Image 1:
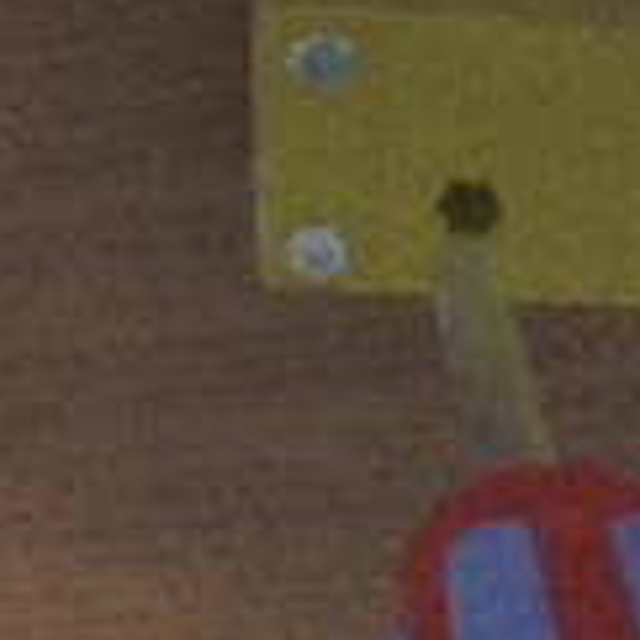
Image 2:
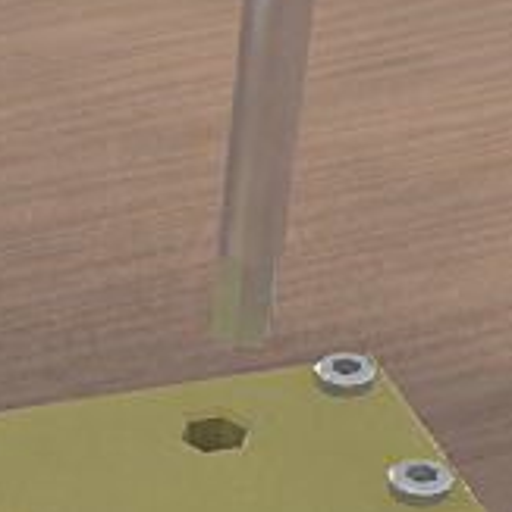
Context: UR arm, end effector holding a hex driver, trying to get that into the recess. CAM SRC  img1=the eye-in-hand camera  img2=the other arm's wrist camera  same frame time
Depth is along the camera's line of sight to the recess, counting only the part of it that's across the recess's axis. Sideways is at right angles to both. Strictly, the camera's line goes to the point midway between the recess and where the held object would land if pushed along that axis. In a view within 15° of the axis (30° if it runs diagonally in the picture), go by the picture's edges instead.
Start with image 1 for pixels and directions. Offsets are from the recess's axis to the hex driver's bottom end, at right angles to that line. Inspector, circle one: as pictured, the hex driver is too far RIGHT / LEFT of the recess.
Left
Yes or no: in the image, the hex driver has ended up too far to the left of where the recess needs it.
Yes
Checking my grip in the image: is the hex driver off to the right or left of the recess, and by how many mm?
Left, 3.5 mm
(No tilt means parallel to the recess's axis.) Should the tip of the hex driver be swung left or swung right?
It should be swung left.
